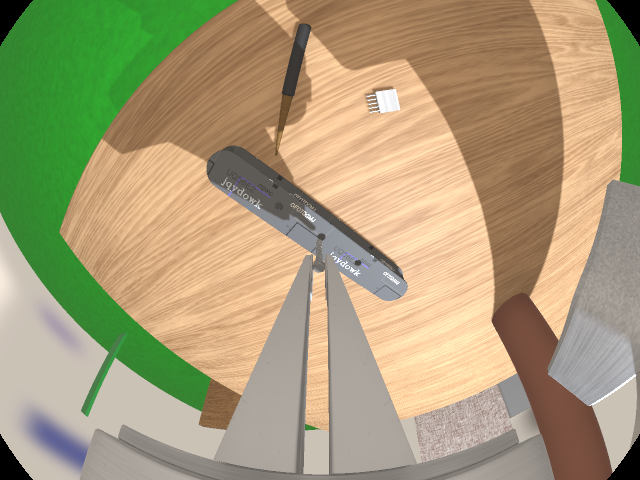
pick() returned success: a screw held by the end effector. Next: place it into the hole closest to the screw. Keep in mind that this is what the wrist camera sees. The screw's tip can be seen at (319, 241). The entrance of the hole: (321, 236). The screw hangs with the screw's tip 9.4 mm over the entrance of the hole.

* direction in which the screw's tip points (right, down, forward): [0.01, -0.53, 0.85]
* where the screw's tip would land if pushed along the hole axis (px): (319, 234)
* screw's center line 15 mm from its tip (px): (319, 256)

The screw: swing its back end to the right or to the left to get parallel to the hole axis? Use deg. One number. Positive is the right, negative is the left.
0
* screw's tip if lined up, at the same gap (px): (321, 244)
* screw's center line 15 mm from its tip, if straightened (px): (319, 256)

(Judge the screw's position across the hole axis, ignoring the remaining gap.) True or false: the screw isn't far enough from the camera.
True

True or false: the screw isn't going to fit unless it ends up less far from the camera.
False

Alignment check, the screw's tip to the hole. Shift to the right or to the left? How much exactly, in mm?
right, 1.2 mm
